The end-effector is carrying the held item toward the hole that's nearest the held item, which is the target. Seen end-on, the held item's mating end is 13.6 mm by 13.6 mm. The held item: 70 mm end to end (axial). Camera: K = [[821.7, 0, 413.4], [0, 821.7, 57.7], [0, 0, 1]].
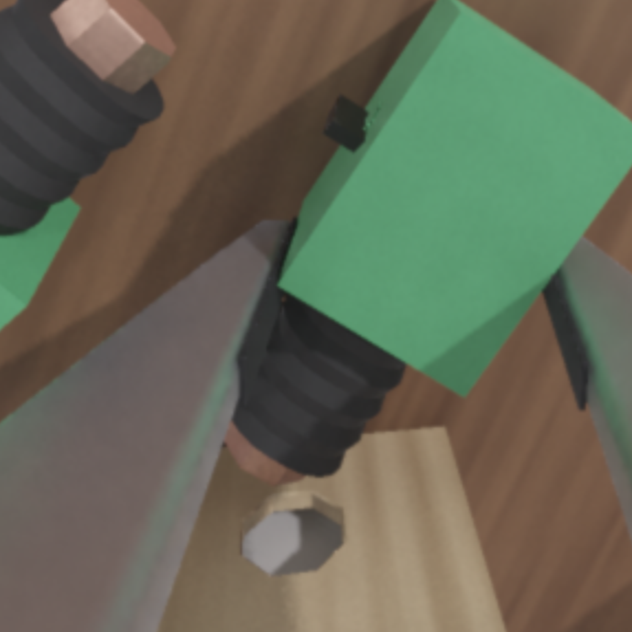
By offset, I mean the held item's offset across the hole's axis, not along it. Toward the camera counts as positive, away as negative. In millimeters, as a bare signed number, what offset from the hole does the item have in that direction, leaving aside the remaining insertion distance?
-2

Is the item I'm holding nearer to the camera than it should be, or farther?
It's farther than it should be.

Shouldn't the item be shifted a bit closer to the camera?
Yes

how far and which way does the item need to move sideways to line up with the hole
4 mm right

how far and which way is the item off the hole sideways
4 mm left

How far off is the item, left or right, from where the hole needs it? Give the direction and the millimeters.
4 mm left

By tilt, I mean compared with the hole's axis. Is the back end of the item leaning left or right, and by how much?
Right, 33°

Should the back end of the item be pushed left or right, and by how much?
Left, 33°
